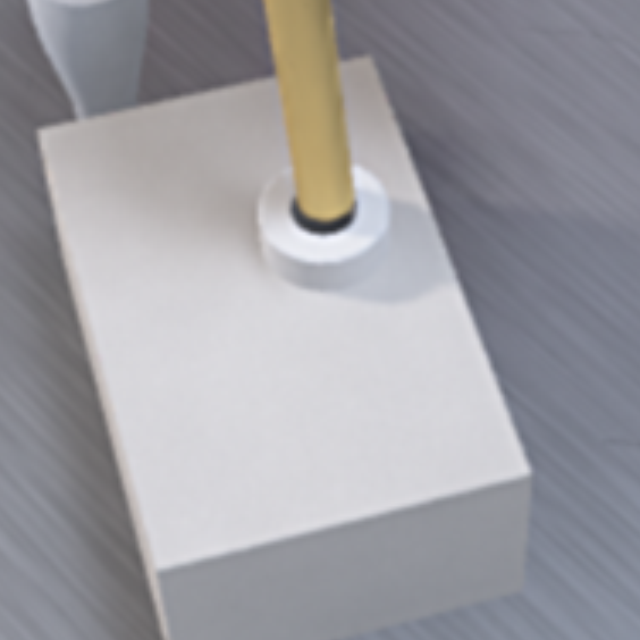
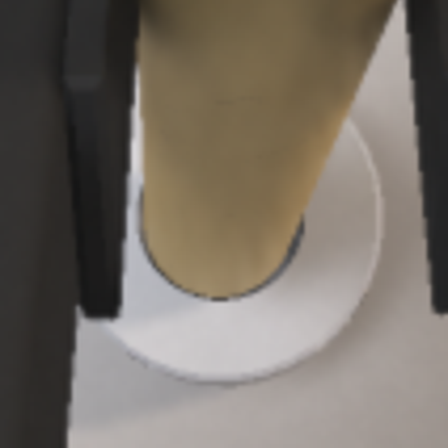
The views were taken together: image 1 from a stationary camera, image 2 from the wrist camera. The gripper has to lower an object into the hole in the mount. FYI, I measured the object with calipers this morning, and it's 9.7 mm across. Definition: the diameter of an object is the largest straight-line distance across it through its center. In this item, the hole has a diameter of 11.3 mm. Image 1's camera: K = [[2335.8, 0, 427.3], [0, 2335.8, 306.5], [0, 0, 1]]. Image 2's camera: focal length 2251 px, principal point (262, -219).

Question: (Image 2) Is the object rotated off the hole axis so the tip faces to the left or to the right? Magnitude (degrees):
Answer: Left, 3°

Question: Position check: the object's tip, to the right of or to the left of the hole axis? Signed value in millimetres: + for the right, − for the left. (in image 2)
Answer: 0

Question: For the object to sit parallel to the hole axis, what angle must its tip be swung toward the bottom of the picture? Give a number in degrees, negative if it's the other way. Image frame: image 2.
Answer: -2

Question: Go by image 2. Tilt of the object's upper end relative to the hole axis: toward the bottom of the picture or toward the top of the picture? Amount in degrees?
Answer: Up, 2°
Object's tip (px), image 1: (326, 195)
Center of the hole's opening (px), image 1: (324, 209)
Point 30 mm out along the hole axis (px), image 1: (318, 91)
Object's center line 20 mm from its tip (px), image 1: (315, 118)
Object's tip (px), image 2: (218, 222)
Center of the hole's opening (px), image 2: (220, 215)
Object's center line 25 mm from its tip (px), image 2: (230, 160)
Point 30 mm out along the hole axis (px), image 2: (207, 156)
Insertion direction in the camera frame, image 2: [0.01, 0.29, 0.96]
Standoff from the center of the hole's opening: 3 mm
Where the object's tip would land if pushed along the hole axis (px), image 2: (219, 226)
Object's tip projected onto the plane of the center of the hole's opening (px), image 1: (326, 206)
